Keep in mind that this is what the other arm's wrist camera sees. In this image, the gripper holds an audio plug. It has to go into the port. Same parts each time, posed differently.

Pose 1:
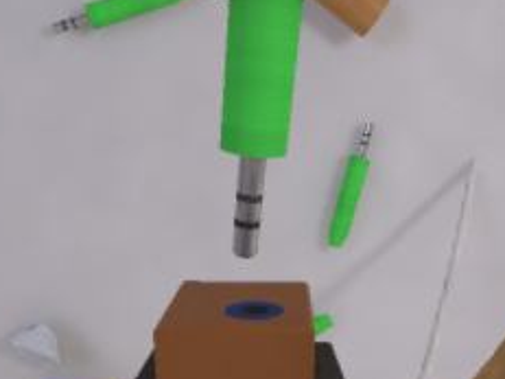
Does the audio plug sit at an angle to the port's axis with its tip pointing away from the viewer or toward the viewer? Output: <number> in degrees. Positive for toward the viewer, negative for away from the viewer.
-6.8
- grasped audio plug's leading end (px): (244, 255)
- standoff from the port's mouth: 6 mm

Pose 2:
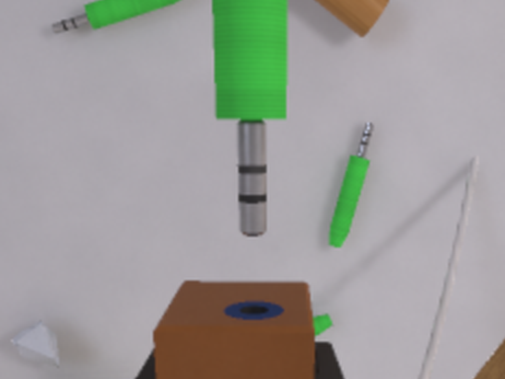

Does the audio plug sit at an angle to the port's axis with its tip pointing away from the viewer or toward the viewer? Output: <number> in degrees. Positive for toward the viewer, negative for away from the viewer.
0.0
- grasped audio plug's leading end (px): (252, 234)
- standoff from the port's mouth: 10 mm

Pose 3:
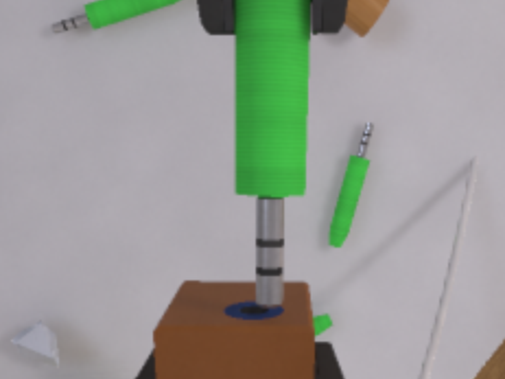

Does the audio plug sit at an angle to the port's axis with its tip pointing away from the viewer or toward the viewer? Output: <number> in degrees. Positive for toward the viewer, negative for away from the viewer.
3.6
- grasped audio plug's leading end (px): (268, 305)
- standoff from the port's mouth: 2 mm

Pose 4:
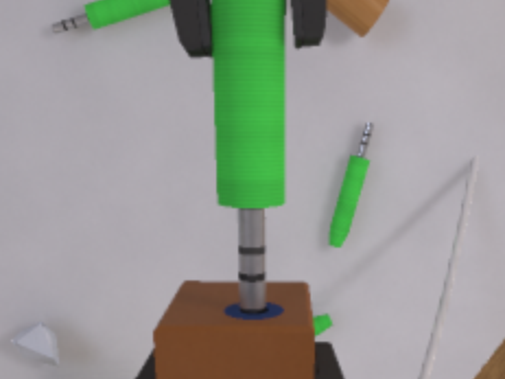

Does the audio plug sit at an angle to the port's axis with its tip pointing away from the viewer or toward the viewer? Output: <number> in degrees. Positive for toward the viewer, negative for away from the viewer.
0.1
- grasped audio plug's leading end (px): (252, 309)
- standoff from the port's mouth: 0 mm

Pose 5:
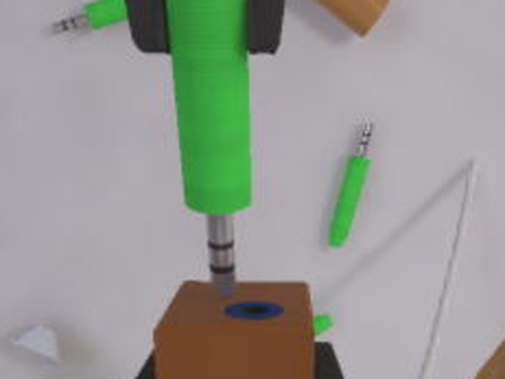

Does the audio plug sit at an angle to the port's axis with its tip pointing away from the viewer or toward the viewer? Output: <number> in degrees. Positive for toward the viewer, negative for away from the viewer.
-15.8
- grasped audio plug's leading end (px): (223, 293)
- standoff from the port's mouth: 1 mm

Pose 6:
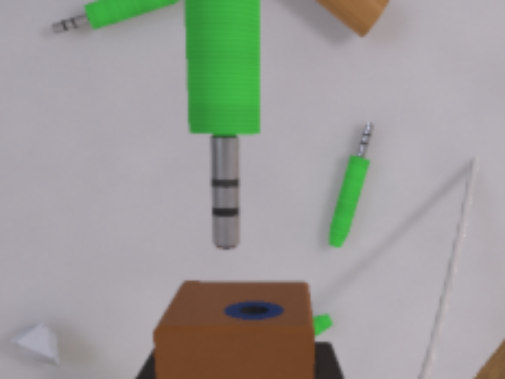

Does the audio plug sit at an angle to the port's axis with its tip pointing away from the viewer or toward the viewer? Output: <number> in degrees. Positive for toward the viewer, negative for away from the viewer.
0.0
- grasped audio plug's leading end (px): (226, 247)
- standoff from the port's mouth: 9 mm

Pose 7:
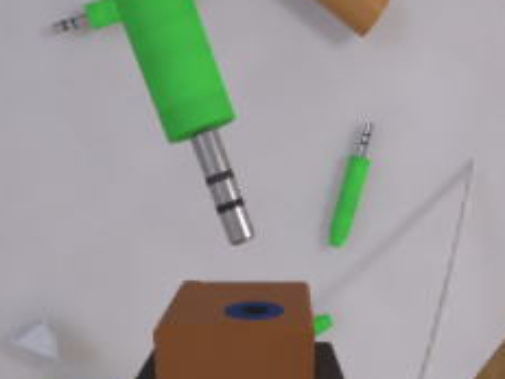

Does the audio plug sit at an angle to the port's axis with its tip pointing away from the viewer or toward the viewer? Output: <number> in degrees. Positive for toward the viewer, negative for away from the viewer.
8.1
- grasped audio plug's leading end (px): (243, 242)
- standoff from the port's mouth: 10 mm

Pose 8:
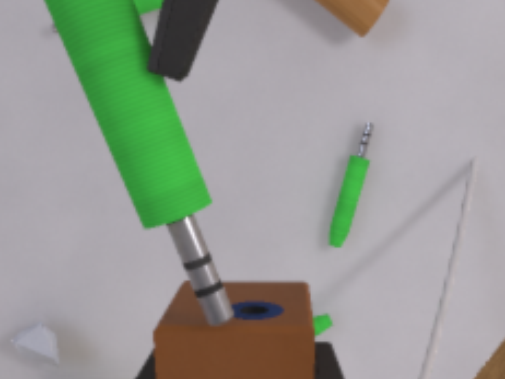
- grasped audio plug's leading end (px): (222, 322)
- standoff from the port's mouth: 1 mm
